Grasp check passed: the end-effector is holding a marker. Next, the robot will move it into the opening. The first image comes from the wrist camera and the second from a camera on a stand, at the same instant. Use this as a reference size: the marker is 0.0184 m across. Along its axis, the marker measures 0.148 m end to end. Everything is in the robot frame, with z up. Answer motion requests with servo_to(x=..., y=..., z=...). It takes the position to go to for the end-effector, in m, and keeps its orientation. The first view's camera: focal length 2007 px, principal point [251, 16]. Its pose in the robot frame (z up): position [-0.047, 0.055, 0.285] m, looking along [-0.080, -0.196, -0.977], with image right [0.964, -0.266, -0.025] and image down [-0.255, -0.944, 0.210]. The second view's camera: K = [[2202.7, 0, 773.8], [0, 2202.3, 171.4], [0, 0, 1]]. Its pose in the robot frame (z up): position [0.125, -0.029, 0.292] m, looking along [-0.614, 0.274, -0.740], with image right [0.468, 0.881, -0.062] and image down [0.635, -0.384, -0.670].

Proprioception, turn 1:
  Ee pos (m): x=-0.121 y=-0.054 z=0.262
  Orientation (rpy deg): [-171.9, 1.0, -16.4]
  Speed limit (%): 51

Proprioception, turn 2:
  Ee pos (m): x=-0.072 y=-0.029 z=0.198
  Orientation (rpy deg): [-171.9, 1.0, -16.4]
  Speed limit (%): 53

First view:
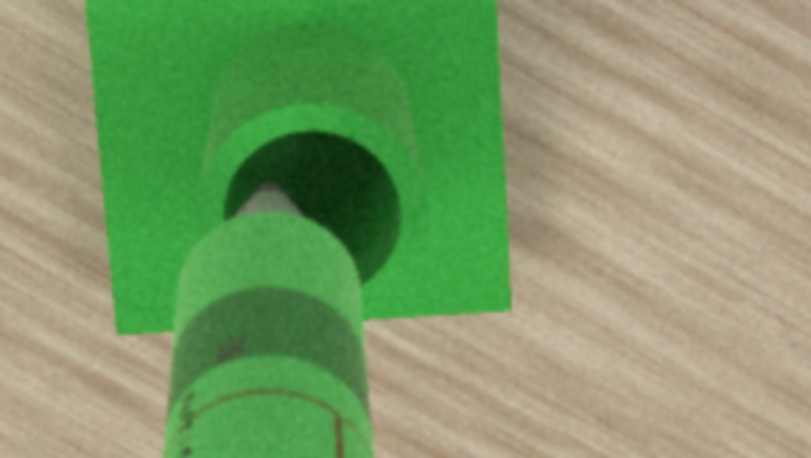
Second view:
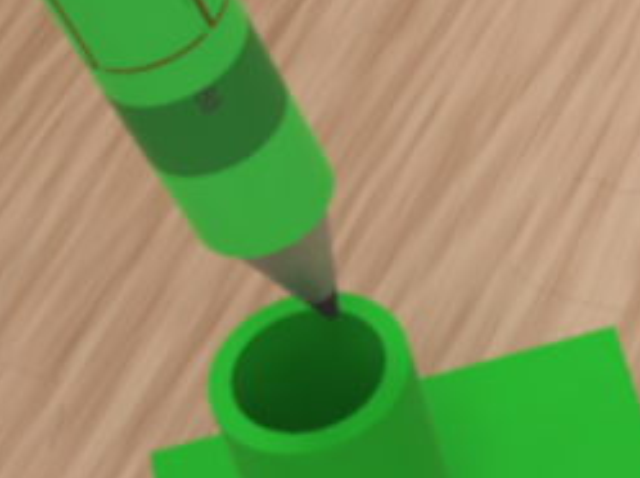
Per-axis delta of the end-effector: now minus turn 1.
x=0.049 y=0.025 z=-0.064
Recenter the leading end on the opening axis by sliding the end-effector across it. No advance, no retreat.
servo_to(x=-0.069, y=-0.035, z=0.198)
